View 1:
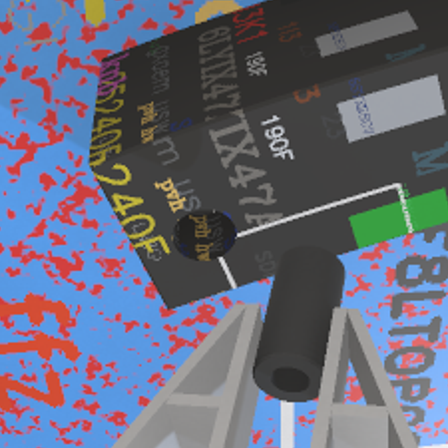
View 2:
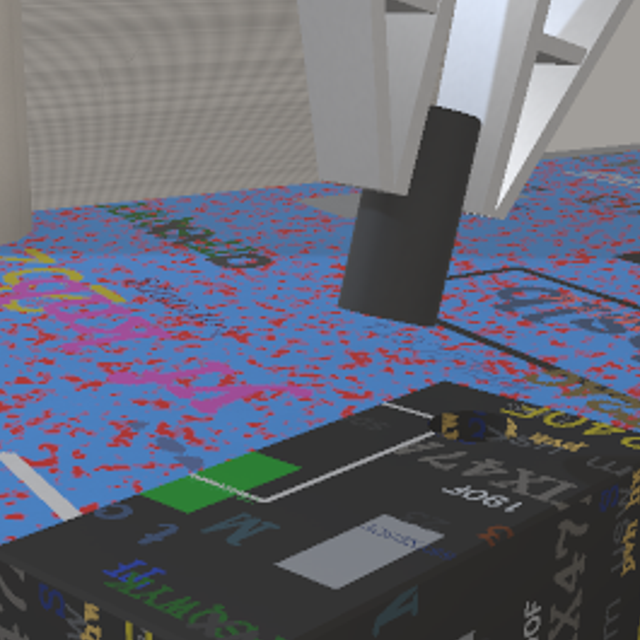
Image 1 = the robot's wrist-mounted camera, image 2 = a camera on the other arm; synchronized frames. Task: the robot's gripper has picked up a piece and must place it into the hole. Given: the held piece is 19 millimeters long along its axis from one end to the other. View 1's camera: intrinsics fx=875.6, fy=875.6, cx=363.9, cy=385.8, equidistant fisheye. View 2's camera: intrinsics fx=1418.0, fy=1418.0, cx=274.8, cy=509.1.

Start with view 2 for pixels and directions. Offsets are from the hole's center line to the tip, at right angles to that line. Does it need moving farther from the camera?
Yes.
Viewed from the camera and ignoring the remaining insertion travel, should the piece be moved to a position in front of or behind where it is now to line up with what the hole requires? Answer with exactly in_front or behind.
behind
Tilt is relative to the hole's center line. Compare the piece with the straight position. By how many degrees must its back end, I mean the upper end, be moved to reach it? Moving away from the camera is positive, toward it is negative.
-13°
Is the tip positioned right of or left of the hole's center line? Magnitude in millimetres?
9.3 mm left
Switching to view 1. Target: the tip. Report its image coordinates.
(311, 271)
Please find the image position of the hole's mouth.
(204, 235)
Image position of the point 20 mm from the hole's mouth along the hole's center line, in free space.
(212, 325)
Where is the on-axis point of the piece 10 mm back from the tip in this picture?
(300, 324)
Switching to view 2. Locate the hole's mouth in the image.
(474, 426)
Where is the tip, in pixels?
(386, 317)
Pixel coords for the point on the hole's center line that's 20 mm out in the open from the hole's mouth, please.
(485, 238)
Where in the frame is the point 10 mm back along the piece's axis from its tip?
(409, 212)
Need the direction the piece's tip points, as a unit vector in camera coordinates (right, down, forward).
[-0.20, 0.96, 0.19]
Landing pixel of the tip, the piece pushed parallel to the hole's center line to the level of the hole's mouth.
(381, 460)
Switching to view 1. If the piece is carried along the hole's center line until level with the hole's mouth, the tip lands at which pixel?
(297, 209)
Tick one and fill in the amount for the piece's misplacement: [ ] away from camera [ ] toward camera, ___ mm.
Toward camera, 2.2 mm
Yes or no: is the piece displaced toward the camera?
Yes
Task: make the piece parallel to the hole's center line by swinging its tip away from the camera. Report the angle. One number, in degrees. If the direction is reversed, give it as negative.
+3
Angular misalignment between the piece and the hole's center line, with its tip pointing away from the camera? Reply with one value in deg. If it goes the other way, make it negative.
-3
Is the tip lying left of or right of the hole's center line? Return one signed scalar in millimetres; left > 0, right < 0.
-14.5
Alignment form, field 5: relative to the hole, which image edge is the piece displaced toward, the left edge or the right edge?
Right edge
